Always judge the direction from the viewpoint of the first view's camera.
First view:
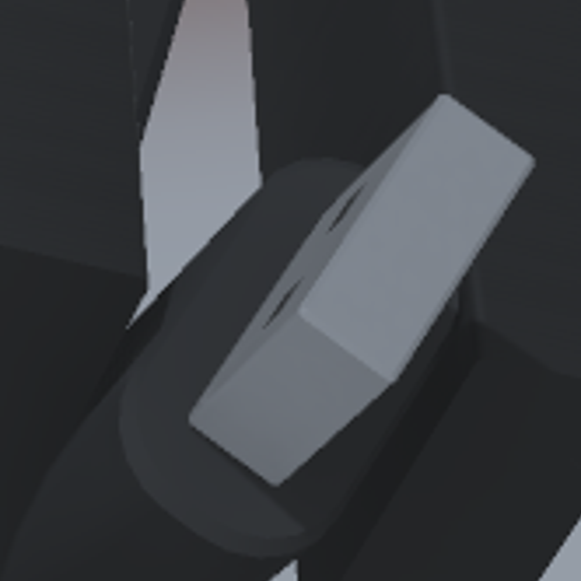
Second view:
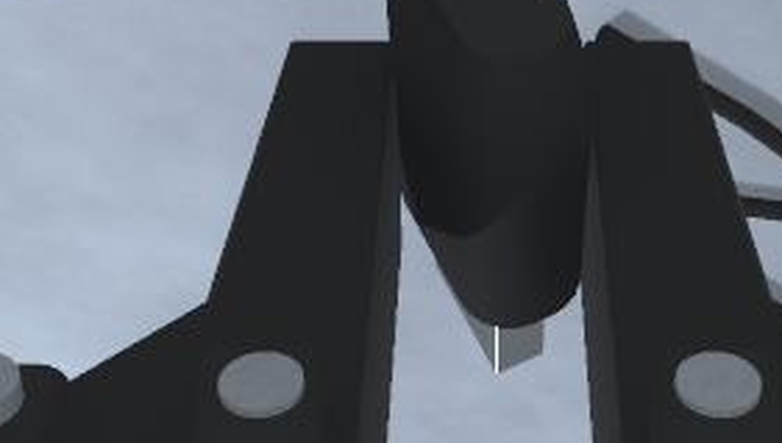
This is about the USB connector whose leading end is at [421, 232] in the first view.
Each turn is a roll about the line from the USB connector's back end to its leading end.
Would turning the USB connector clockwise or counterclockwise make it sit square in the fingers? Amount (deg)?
Counterclockwise, 27 degrees
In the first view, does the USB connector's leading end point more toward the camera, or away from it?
Toward
